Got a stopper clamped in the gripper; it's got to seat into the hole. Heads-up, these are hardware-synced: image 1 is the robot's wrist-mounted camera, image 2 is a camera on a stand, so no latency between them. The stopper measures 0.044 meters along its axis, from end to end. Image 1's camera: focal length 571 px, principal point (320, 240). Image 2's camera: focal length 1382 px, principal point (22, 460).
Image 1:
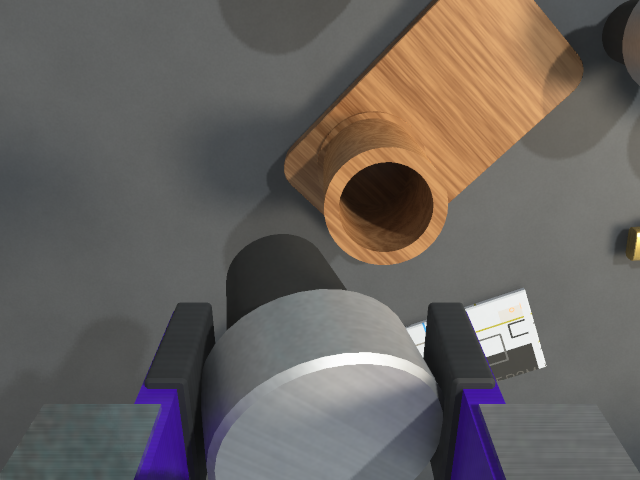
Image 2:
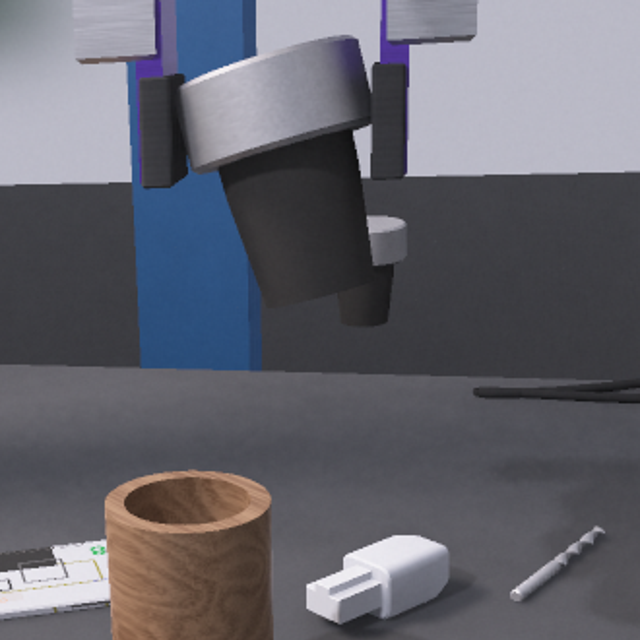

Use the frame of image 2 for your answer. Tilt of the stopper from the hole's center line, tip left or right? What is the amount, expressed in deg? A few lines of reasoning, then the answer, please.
Tip at (320, 293)
30 mm back along its center line: (281, 138)
If it were straight, that would be at (320, 132)
The difference has a component of 37.8 px left
At about 5.54 px/mm, that's 37.8 / 5.54 = 6.8 mm
Its back end leans asin(6.8 / 30) = 13° that way, so its tip points right
Answer: 13° right
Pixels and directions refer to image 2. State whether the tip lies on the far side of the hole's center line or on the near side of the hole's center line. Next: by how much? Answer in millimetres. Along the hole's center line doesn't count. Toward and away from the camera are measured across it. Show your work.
Image 2: tip at (320, 293), hole at (187, 500)
Image 1: tip at (277, 277), hole at (385, 208)
Let g be the gap along the axis, d the offset away from image 2's camera, and s the offset to the right in image 2
s ≈ 26.7 mm
In image 2 it looks 38.2 mm out along the axis: 0.93 g + 0.37 d - 0.02 s = 38.2
In image 1 it looks 6.3 mm out along the axis: 0.34 g + 0.91 d - 0.24 s = 6.3
Solving: g = 42.4 mm, d = -1.9 mm
Answer: 1.9 mm to the near side
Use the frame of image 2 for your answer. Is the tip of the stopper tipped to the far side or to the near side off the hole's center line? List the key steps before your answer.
If it were straight, the stopper would be seen about 76° from end-on
It's seen about 87° from end-on
Its back end leans 87 - 76 = 11° to the far side, so its tip points to the near side
Answer: near side
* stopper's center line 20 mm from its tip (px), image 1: (297, 341)
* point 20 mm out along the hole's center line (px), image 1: (394, 234)
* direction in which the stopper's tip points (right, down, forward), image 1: [-0.24, -0.50, 0.83]
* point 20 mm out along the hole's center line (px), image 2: (183, 407)
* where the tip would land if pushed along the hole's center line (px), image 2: (320, 501)
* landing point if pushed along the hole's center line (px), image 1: (288, 210)
